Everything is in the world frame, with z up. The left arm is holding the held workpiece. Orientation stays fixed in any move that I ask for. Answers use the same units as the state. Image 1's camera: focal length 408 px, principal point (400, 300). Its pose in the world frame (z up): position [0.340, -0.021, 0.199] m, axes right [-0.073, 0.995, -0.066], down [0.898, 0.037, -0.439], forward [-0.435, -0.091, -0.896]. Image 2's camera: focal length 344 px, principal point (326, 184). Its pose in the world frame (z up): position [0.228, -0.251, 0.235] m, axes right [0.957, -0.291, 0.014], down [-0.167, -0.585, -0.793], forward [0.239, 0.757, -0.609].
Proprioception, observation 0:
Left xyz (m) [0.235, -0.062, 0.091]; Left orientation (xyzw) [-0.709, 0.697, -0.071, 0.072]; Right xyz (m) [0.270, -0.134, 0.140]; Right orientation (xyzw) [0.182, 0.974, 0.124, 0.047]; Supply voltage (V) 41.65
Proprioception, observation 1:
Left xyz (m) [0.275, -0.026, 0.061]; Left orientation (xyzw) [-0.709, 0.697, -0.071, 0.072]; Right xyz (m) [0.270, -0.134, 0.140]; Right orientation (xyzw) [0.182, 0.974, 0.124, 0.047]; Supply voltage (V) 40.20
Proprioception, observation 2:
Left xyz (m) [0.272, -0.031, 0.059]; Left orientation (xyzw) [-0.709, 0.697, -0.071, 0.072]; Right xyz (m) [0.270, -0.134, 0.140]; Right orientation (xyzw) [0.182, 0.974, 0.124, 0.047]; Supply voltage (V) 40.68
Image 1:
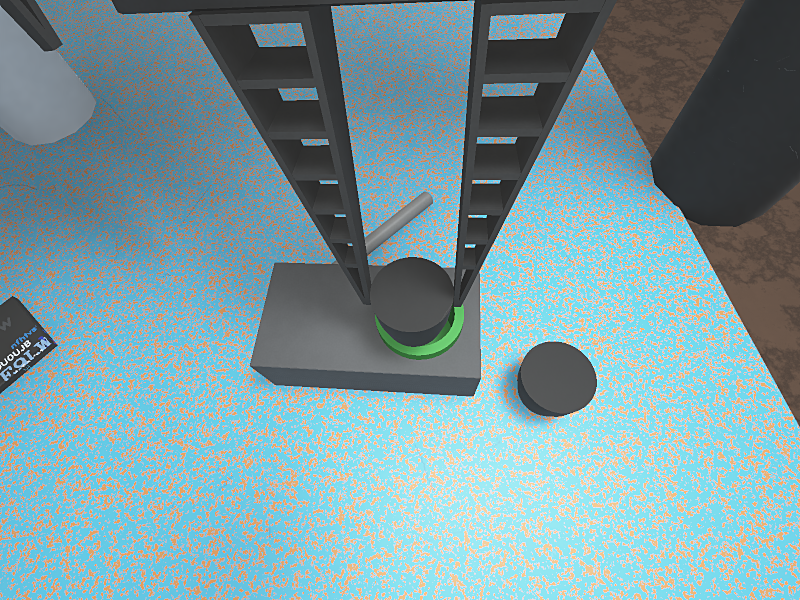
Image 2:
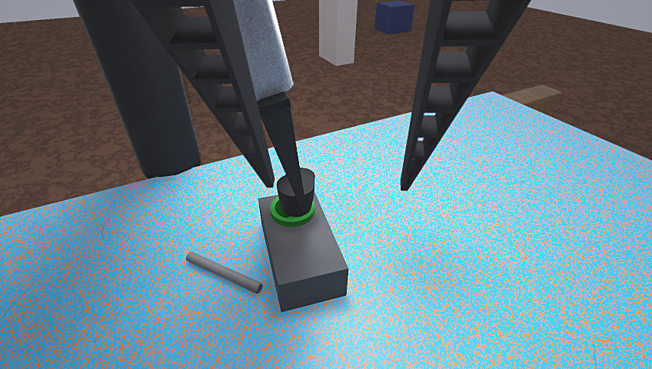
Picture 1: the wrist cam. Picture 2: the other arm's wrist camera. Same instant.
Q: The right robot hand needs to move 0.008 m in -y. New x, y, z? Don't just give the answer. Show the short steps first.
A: Now at [0.270, -0.134, 0.140]
Move by [0.000, -0.008, 0.000]
x: 0.270 + 0.000 = 0.270
y: -0.134 - 0.008 = -0.142
z: 0.140 + 0.000 = 0.140
Final answer: [0.270, -0.142, 0.140]
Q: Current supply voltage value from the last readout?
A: 40.68 V
